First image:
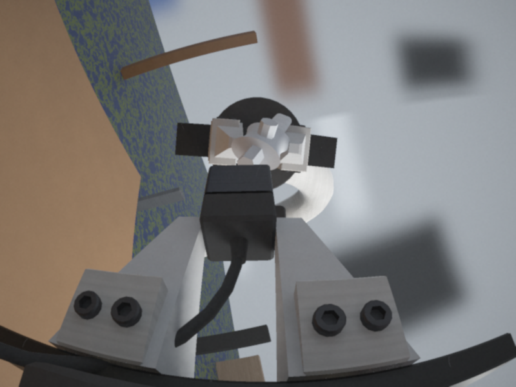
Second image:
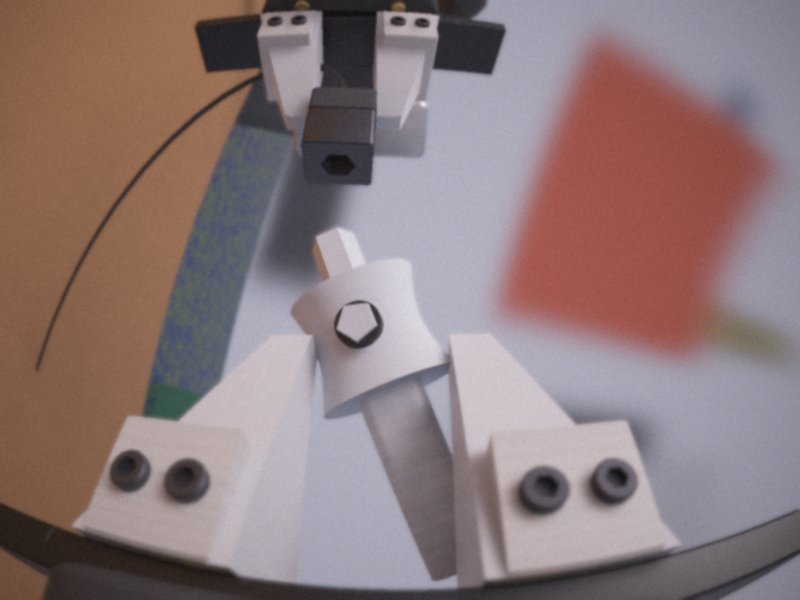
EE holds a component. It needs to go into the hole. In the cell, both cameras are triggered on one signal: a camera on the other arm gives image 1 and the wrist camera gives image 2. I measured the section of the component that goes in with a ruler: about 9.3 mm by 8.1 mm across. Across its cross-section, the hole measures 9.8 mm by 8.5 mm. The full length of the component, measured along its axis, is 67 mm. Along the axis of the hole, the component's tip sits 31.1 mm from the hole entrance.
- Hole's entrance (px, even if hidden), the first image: (240, 187)
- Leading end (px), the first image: (245, 165)
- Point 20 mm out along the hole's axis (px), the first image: (241, 156)
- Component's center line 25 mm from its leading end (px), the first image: (263, 143)
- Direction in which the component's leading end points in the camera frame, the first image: [-0.32, 0.53, -0.78]
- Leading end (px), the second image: (332, 241)
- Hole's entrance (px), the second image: (337, 165)
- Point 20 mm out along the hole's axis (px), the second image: (331, 226)
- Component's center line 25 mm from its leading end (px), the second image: (372, 348)
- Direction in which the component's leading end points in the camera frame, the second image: [-0.36, -0.84, 0.40]
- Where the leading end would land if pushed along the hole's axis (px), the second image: (343, 135)
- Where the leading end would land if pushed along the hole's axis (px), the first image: (246, 213)
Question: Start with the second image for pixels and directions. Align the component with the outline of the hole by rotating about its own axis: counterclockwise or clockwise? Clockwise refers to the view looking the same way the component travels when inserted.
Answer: Clockwise
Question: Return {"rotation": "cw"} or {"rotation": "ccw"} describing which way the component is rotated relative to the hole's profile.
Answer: {"rotation": "ccw"}
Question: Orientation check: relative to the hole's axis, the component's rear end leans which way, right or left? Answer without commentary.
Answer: Right
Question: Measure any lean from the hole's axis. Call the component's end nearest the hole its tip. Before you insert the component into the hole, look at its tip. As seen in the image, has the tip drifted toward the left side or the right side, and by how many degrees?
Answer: The left side, 21 degrees
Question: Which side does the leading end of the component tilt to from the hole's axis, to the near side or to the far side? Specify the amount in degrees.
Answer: 6° to the far side
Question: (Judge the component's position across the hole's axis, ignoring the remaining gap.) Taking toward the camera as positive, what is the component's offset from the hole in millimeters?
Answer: 11.5 mm
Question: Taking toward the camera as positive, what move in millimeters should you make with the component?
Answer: -11.5 mm
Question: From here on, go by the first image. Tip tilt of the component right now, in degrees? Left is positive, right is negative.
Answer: +21°
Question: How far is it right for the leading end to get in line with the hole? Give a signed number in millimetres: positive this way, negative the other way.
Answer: -2.0
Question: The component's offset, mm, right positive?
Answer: 2.0 mm
